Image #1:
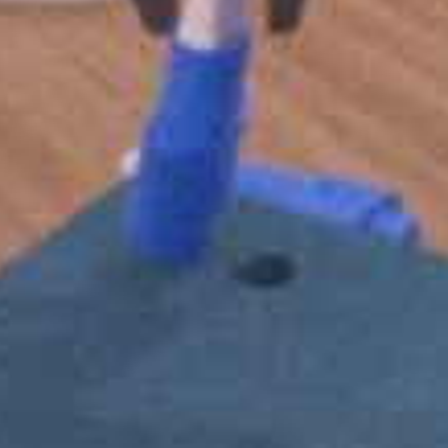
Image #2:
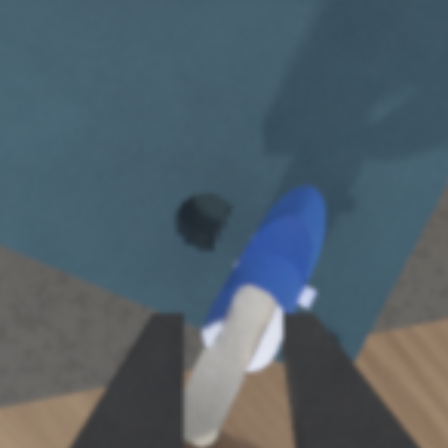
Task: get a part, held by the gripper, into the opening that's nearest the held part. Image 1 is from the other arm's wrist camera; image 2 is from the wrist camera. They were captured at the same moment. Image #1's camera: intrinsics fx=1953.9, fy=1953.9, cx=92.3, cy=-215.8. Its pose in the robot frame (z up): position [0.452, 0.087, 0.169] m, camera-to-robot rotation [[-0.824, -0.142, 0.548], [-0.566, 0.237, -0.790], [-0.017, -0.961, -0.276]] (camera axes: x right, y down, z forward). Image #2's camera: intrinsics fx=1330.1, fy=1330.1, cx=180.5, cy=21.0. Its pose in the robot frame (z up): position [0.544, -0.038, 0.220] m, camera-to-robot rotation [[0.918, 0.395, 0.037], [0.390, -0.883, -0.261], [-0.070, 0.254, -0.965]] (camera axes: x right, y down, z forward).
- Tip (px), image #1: x=172, y=246
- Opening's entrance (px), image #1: x=262, y=269
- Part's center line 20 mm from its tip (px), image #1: x=195, y=121
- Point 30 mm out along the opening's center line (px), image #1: x=263, y=61
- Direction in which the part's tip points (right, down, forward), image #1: [-0.14, 0.91, 0.39]
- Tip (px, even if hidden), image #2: x=289, y=241
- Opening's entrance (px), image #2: x=206, y=222
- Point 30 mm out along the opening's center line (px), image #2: x=193, y=316
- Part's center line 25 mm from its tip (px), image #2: x=257, y=302
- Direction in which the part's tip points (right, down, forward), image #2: [0.24, -0.16, 0.96]
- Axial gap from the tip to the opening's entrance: 1.0 mm
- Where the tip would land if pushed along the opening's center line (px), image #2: x=289, y=239
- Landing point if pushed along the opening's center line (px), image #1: x=172, y=252
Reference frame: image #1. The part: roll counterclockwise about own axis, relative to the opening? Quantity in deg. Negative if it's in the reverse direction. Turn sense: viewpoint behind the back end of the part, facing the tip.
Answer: 1
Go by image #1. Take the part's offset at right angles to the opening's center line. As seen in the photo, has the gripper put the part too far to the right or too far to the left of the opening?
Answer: It has put it too far to the left.
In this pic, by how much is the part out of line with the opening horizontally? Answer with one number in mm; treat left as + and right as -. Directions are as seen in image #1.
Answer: +12.0 mm
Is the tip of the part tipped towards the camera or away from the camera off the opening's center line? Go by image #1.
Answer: Away
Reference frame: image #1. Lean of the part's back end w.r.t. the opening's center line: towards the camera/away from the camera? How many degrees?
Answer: 7° towards
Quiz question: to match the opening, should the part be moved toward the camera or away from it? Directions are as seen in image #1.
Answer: Toward it
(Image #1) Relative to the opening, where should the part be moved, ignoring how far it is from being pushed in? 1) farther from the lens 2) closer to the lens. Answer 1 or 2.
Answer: 2
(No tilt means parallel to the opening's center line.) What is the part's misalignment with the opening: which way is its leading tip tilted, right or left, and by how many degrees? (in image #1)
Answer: Left, 9 degrees
